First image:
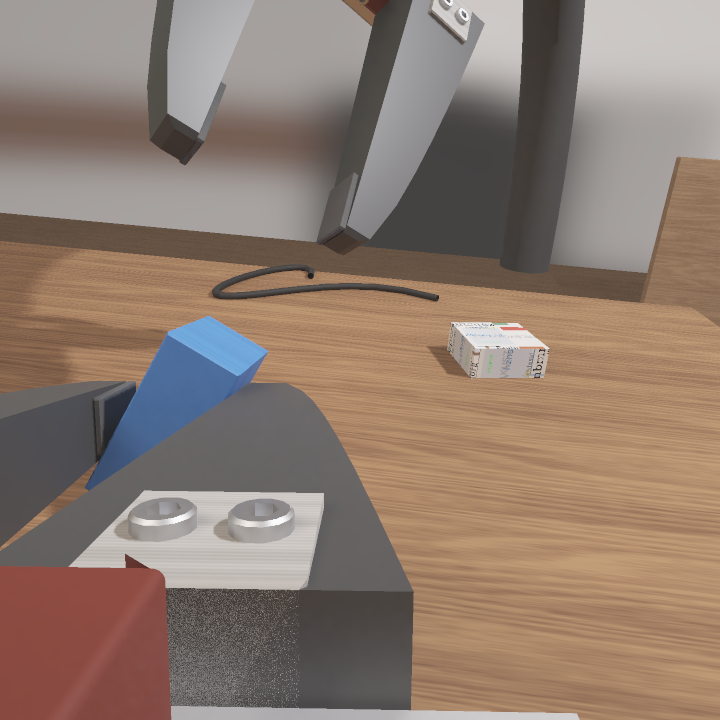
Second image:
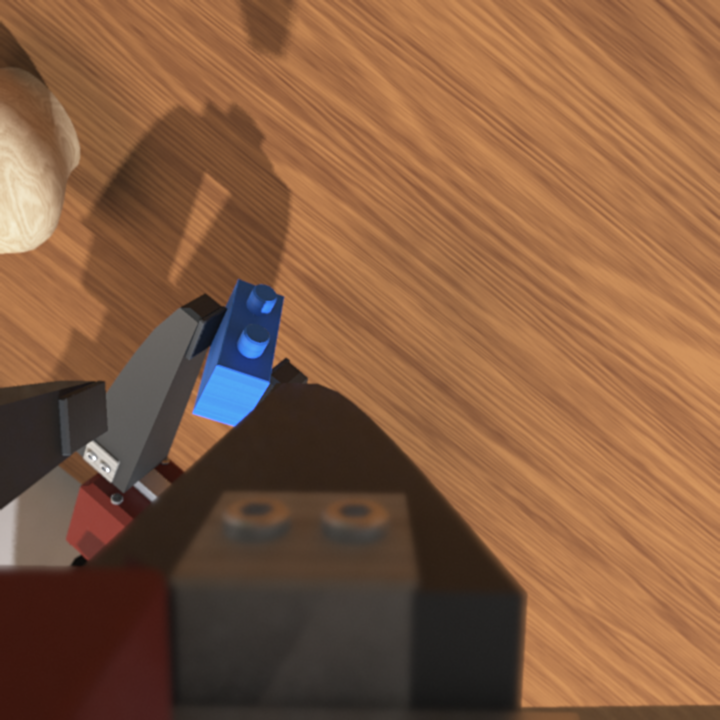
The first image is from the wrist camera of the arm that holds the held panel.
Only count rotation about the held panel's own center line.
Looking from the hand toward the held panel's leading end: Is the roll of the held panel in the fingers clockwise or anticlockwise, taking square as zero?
Clockwise
